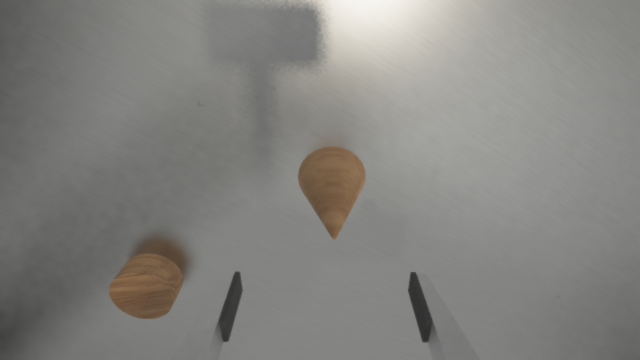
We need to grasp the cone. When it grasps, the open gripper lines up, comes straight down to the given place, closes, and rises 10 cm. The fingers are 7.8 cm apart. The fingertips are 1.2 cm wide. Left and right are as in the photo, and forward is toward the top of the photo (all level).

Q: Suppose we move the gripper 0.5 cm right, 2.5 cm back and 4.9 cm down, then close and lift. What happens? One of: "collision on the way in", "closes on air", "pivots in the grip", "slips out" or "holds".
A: closes on air

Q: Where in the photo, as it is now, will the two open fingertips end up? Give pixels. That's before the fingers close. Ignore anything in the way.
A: (270, 254) and (396, 254)

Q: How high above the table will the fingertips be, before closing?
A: 4.8 cm

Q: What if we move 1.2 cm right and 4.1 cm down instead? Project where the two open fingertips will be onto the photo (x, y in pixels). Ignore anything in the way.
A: (278, 229) and (415, 229)

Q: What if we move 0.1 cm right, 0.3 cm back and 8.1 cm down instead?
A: (269, 198) and (384, 197)

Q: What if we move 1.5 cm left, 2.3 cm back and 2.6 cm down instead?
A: (229, 278) and (368, 278)

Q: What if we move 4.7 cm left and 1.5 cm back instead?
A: (148, 303) and (307, 303)

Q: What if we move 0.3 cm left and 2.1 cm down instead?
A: (244, 252) and (395, 252)

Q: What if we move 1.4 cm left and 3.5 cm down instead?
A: (229, 235) and (369, 235)

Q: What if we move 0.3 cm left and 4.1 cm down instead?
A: (250, 229) and (387, 229)
